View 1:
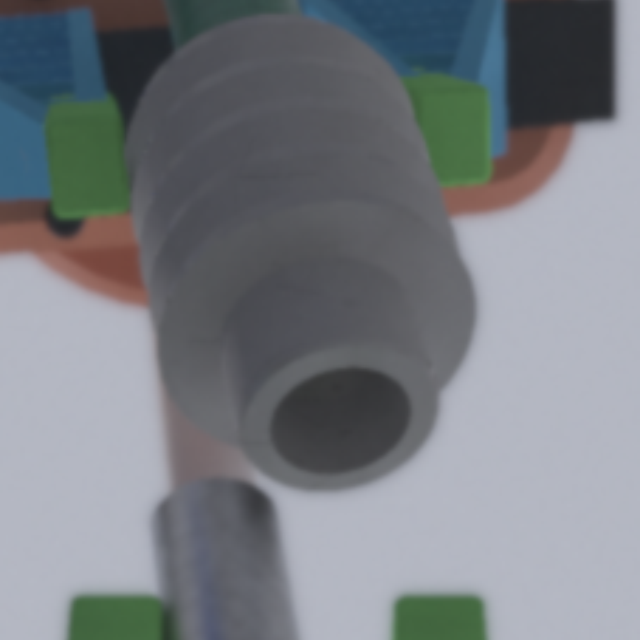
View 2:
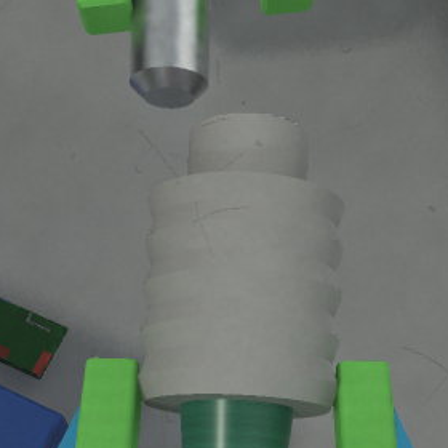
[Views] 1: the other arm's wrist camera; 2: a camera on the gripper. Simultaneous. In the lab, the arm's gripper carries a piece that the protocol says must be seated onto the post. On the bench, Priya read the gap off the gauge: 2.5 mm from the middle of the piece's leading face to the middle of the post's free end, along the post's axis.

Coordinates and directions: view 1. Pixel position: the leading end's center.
[340, 422]
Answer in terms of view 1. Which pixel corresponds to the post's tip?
[211, 507]
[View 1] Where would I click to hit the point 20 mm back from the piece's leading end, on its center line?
[290, 231]
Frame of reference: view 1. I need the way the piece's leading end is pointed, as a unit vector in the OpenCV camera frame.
[0.16, 0.78, -0.60]
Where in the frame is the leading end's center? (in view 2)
[249, 135]
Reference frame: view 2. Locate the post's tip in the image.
[168, 98]
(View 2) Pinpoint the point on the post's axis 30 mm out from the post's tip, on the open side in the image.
[163, 365]
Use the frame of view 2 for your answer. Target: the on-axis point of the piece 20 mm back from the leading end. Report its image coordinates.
[241, 306]
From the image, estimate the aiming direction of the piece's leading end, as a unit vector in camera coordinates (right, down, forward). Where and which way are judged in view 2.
[0.04, -0.99, 0.12]
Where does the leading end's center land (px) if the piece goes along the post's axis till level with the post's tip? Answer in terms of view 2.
[249, 114]
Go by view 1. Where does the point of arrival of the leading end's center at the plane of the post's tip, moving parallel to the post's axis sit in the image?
[346, 449]
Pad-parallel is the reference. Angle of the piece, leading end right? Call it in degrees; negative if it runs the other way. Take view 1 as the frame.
2
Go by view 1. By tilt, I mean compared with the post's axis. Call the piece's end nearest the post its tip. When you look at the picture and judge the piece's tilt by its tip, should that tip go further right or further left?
The tip should go further left.
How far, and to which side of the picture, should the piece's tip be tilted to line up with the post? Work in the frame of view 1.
2° to the left
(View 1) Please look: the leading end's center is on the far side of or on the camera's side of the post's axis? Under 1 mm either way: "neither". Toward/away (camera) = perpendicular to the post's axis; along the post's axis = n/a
Camera's side
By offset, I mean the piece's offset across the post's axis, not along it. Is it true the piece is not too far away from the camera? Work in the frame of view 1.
Yes
